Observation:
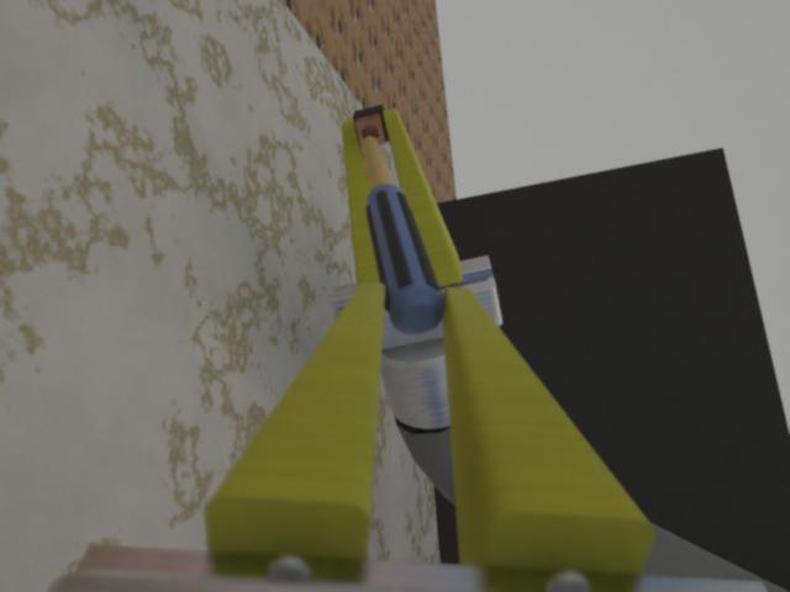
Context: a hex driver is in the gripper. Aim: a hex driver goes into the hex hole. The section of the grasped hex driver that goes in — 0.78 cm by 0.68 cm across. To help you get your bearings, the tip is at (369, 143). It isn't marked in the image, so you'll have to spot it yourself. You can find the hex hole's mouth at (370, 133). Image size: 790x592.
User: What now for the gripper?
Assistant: Tilt the hex driver's back end 7.8° left and 4.0° up in the image, pivoting on its tip. Shift the hex driver 2 mm up in the image. Then slide it straight in.
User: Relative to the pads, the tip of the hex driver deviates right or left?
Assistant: Left
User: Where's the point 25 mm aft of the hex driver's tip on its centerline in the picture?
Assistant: (374, 161)
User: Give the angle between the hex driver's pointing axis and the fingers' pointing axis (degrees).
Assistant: 8.8
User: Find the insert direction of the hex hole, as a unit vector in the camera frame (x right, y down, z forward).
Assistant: [0.02, -0.43, 0.90]
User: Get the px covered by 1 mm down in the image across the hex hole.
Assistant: 2.2
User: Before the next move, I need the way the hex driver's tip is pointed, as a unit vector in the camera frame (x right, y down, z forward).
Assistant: [-0.11, -0.49, 0.86]
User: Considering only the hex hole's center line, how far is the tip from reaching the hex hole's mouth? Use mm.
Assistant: Can't tell exactly from nearly end-on: roughly 0 to 27 mm. A look from the side would settle it.
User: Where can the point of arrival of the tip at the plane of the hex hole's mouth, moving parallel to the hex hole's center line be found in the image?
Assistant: (371, 137)
